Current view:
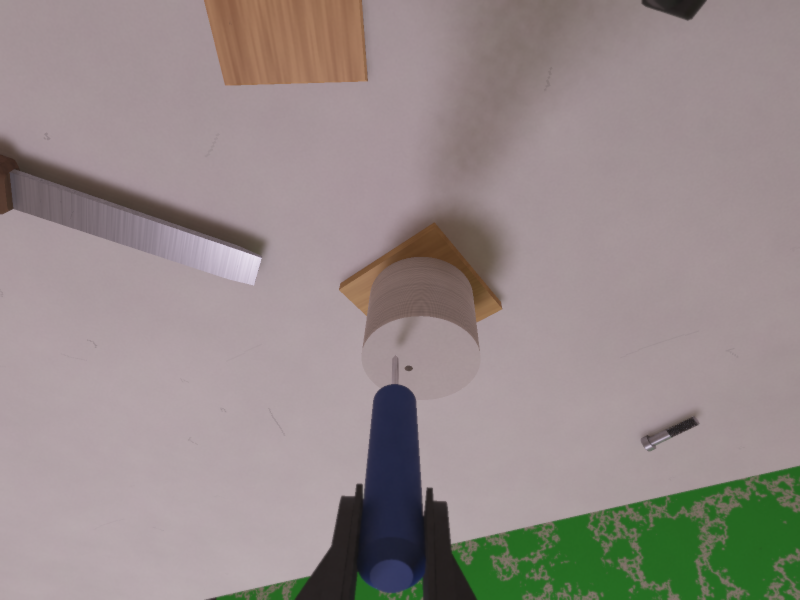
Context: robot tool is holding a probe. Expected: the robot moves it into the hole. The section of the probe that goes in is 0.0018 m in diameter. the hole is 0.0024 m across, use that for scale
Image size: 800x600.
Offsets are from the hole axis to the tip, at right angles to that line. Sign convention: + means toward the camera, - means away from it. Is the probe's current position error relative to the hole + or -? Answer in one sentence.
The error is +.
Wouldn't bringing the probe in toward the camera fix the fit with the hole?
No
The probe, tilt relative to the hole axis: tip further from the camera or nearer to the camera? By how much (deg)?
20.7 degrees further
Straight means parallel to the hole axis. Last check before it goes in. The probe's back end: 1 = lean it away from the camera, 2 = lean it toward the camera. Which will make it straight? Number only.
1
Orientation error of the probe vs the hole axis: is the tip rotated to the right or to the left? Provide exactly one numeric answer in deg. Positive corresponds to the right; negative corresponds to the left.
-1.5
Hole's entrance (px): [408, 368]
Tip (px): [395, 355]
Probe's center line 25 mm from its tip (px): [394, 400]
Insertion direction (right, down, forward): [0.04, -0.63, 0.78]
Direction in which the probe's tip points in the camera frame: [0.00, -0.31, 0.95]
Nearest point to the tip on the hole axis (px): [408, 374]
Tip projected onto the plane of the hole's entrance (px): [395, 349]
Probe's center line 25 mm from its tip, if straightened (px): [390, 429]
